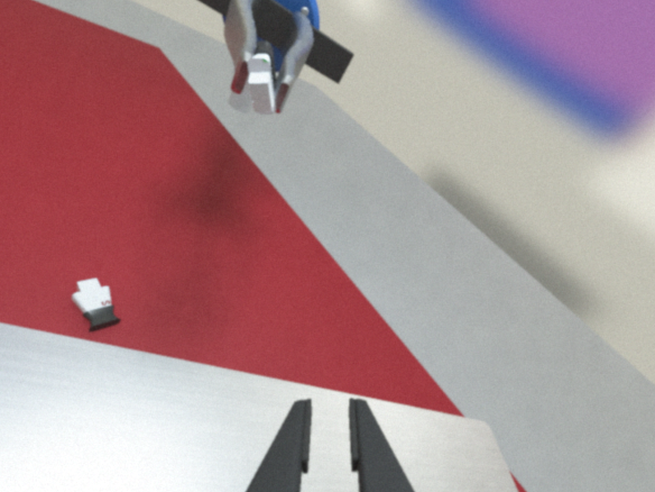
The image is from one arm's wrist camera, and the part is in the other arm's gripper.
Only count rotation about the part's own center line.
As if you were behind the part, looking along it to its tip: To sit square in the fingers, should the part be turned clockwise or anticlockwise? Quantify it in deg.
Anticlockwise, 29°
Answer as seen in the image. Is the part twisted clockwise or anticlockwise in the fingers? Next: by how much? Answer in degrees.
Anticlockwise, 29°
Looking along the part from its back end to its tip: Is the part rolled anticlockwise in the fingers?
No
